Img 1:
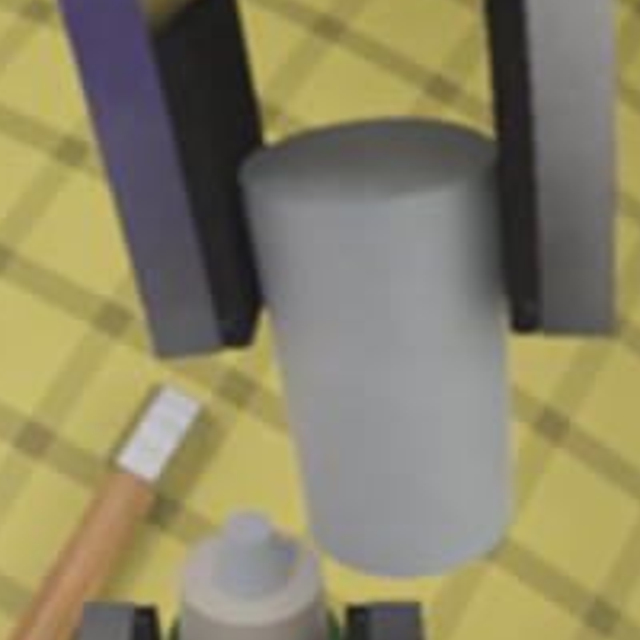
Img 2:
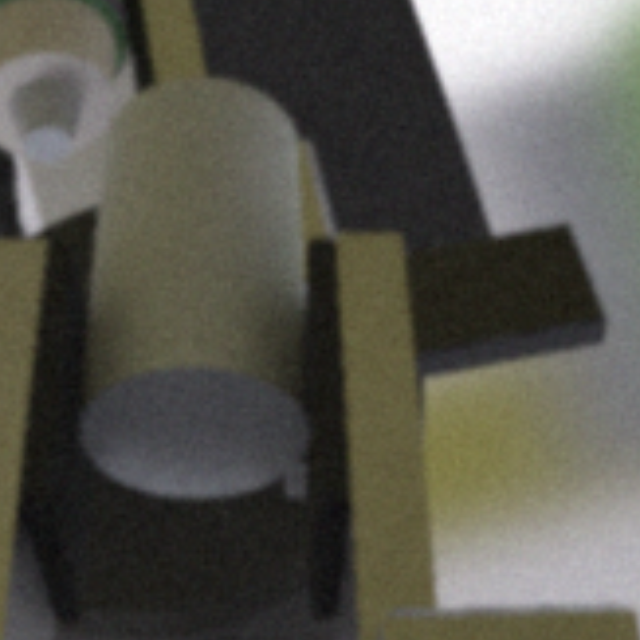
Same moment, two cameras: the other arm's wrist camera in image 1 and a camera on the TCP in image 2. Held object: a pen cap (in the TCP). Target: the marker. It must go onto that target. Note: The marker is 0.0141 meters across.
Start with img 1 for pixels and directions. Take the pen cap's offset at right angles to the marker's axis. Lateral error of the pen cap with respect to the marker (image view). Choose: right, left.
Right
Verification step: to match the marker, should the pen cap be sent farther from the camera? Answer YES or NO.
YES
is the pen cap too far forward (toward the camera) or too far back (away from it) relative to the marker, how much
too far forward, 1.1 mm
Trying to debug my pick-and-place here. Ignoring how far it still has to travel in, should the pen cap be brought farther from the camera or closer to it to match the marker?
Farther
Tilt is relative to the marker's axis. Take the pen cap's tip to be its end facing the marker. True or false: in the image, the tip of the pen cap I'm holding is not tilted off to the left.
True
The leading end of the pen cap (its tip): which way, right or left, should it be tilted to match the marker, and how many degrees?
Left, 8°
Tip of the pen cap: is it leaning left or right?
Right.
